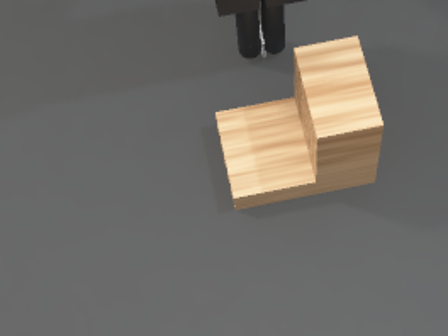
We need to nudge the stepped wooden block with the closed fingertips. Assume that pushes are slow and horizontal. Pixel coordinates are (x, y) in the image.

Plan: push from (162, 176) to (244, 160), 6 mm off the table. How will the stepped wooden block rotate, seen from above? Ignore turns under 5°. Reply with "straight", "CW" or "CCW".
straight
